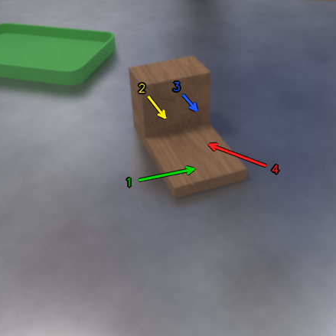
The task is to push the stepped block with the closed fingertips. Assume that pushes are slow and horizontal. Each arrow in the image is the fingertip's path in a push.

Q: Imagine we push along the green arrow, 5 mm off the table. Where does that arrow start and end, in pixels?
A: From [139, 180] to [193, 169]

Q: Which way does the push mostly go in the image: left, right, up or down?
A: right

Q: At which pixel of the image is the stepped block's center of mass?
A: [175, 114]

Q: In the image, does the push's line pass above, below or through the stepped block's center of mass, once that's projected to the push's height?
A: Below it

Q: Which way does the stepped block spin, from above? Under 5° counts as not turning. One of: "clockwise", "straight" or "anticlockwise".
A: anticlockwise
